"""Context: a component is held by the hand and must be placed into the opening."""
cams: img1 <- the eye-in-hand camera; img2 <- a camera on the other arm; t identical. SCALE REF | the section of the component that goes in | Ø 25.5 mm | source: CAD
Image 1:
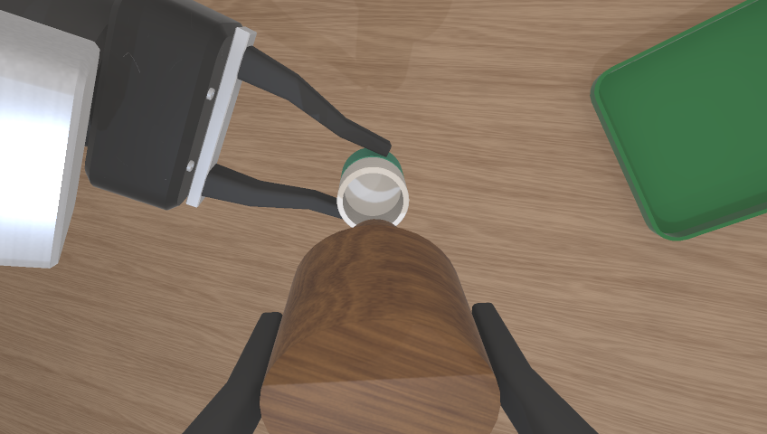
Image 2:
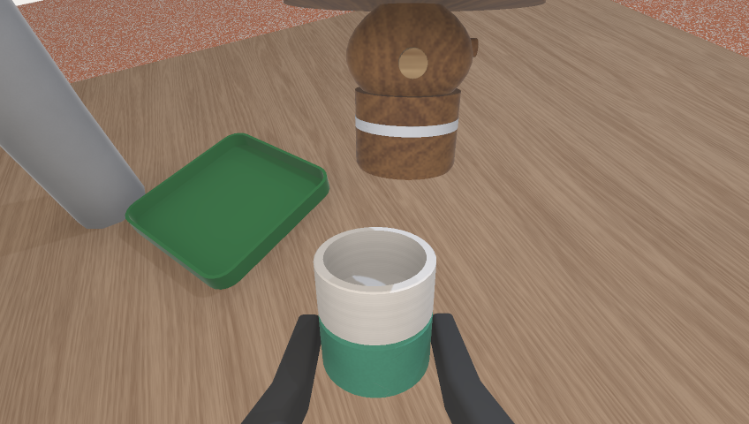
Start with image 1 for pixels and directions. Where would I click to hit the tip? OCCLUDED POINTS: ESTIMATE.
(375,244)
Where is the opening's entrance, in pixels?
(373,202)
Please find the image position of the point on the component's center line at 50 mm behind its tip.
(378,323)
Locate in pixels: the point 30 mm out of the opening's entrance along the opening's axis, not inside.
(374,230)
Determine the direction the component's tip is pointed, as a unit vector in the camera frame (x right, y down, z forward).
[-0.04, -0.43, 0.90]
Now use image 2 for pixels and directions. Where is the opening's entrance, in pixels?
(374,254)
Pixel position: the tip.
(404,164)
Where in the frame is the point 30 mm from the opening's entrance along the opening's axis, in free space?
(373,151)
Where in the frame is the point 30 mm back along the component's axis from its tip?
(409,38)
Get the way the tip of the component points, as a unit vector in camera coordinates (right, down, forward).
[0.00, 0.91, 0.42]
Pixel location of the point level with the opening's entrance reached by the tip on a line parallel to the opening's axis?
(402,246)
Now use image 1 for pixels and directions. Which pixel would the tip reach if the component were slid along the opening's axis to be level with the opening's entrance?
(374,219)
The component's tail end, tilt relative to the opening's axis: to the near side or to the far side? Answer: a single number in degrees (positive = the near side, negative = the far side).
-1
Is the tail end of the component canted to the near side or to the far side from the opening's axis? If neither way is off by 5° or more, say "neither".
neither
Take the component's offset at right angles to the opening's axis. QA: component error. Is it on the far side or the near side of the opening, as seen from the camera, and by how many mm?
Far side, 9 mm
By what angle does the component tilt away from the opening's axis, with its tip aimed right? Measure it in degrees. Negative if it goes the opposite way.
0
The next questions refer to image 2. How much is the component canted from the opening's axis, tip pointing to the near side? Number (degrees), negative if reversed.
+1
